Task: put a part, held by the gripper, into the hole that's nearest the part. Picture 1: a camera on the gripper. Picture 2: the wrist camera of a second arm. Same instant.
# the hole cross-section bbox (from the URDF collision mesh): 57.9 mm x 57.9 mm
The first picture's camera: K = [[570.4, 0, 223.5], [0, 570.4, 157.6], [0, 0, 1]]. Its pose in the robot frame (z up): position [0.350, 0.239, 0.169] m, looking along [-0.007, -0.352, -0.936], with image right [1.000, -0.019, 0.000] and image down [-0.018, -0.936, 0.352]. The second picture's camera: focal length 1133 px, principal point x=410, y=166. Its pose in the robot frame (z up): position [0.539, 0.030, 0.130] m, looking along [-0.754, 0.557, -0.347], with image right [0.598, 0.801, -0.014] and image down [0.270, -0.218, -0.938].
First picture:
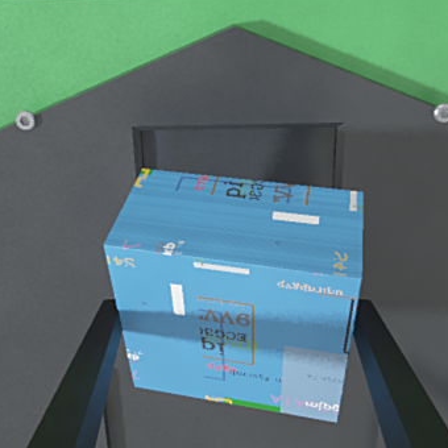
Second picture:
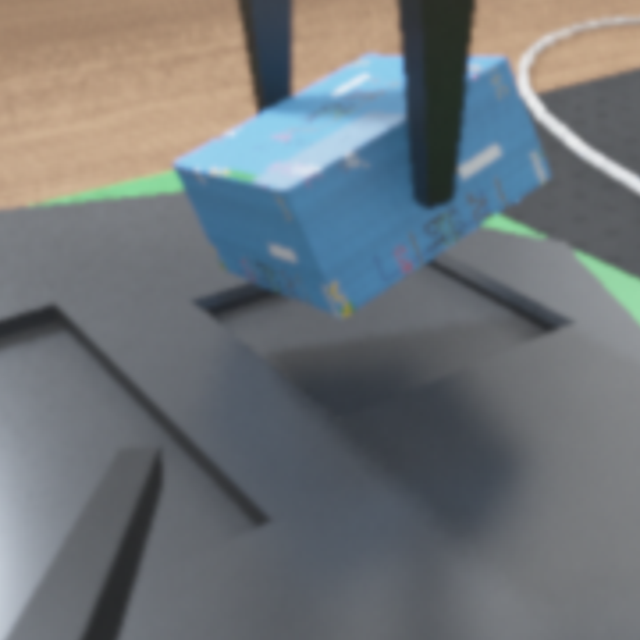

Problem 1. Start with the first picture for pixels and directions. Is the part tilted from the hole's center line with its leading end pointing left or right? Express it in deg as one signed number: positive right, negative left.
13
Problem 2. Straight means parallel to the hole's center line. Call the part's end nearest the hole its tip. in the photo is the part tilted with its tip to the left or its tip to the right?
right
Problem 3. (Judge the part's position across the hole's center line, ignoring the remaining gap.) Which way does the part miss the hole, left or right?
right
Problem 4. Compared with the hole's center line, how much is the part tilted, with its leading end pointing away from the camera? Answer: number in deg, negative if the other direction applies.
-16
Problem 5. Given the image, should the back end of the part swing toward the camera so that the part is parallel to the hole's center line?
Yes
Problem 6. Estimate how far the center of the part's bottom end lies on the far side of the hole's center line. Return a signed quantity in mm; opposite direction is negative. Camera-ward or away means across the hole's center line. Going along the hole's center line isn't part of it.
0.5
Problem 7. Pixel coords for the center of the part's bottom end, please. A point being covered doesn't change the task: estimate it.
x=249, y=257
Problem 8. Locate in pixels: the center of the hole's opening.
x=239, y=220
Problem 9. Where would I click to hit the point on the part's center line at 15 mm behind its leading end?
x=239, y=300
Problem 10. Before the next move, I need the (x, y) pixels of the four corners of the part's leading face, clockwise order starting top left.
x=142, y=168, x=363, y=191, x=341, y=333, x=162, y=306
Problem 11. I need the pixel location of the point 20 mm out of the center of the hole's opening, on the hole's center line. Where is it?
x=241, y=253
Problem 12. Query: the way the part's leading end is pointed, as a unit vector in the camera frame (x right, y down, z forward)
[0.20, -0.59, 0.78]
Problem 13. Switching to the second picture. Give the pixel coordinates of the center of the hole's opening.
x=378, y=311
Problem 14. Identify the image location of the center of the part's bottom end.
x=380, y=226
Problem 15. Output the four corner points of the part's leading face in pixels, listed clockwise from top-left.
x=223, y=271, x=407, y=156, x=551, y=177, x=343, y=319
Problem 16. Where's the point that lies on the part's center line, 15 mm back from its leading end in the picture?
x=354, y=165
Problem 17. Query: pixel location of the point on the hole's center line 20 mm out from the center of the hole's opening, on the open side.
x=376, y=229
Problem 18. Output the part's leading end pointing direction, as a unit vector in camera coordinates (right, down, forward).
[0.36, 0.88, 0.32]
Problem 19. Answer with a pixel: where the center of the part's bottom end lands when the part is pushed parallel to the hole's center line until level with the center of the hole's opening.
x=382, y=315
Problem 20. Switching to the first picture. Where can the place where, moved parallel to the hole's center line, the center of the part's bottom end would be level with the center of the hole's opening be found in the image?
x=246, y=221
